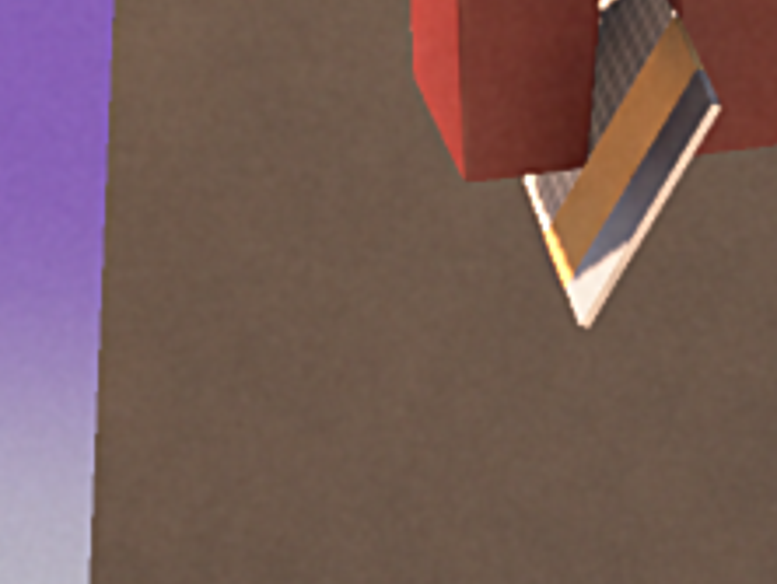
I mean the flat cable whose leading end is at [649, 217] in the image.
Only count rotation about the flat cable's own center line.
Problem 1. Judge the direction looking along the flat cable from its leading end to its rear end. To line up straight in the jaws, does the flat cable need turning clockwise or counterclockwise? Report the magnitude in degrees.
24° counterclockwise
